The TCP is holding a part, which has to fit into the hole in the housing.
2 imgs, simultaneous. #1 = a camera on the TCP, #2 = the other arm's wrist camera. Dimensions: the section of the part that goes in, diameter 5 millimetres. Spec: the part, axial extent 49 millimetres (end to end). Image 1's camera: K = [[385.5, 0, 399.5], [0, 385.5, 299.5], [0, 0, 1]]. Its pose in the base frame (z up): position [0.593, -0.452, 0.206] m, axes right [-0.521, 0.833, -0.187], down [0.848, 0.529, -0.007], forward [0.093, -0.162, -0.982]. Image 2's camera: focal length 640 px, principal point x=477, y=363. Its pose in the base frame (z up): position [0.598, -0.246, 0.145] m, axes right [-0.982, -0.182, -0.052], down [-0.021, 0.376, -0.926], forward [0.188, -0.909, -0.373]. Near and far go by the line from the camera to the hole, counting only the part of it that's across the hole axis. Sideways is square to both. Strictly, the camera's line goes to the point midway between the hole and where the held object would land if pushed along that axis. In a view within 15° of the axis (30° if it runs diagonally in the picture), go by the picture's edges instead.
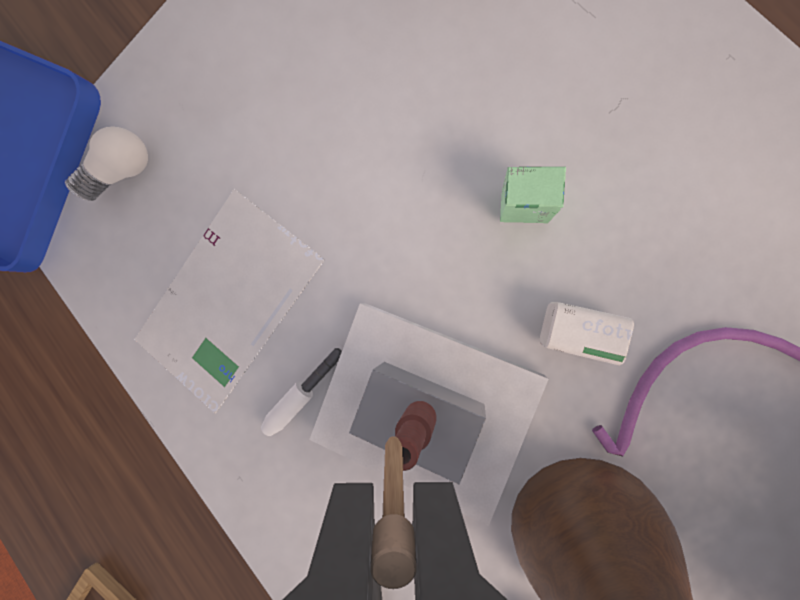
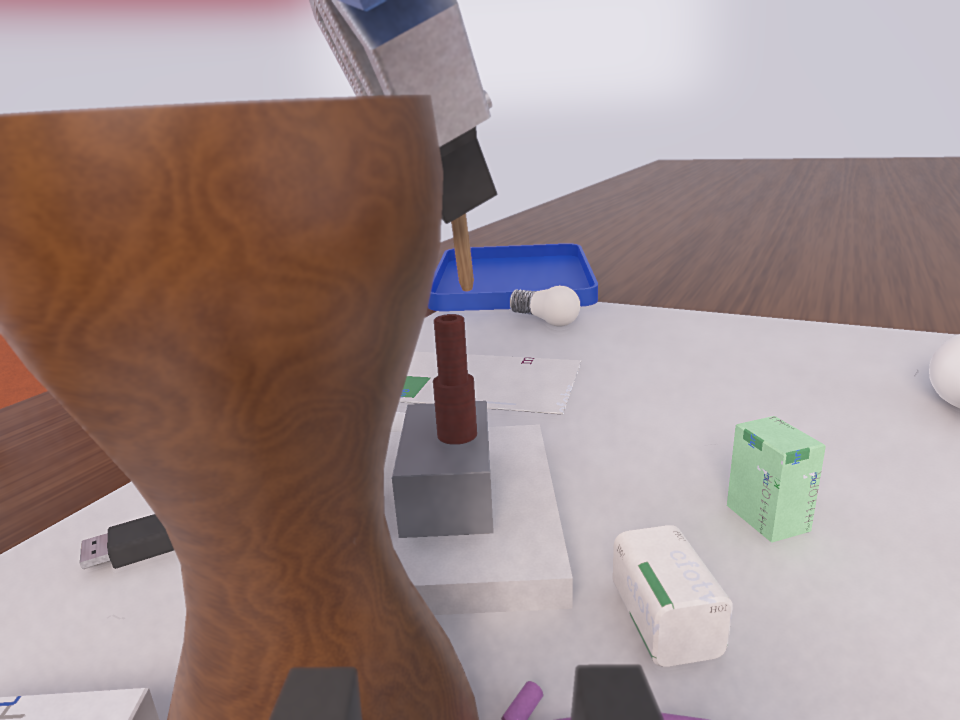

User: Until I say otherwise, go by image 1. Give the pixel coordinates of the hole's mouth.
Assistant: x=402, y=455
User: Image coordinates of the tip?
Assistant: x=393, y=441
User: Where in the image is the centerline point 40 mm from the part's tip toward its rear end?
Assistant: x=393, y=536
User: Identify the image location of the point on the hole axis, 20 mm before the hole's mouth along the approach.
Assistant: x=389, y=483
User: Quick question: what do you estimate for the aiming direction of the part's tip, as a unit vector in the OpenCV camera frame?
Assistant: [-0.02, -0.13, 0.99]
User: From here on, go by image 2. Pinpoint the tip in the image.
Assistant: x=467, y=288
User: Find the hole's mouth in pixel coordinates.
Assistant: x=448, y=318
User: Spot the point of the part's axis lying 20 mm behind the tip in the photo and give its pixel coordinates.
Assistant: x=460, y=233
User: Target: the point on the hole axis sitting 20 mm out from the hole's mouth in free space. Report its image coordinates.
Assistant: x=444, y=259
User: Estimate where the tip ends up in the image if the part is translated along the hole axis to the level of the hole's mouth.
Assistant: x=468, y=313
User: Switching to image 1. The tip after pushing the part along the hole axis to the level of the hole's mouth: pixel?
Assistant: x=398, y=432
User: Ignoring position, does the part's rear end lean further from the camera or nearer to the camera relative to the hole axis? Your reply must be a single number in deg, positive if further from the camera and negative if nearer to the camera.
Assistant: 2
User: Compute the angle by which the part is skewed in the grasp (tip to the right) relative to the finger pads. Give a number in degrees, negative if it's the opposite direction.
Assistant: 0
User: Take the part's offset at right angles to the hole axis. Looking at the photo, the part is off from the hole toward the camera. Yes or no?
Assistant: Yes
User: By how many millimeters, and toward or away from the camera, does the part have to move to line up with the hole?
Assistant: 6.2 mm away from the camera.
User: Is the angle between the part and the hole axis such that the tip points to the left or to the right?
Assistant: Left
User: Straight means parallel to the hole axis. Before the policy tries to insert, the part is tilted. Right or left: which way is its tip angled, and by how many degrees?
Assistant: Left, 14 degrees
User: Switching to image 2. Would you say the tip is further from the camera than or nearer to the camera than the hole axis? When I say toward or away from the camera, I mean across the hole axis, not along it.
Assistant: Further
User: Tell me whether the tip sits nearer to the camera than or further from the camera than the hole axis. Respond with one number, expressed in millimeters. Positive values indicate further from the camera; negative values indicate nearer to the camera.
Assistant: 3.7
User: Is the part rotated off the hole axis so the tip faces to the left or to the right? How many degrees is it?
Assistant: Right, 3 degrees
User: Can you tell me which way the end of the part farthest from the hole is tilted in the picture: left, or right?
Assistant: Left
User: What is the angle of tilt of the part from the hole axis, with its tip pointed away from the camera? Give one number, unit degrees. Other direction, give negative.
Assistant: 14
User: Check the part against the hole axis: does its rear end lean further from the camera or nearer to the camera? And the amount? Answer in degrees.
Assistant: Nearer, 14 degrees
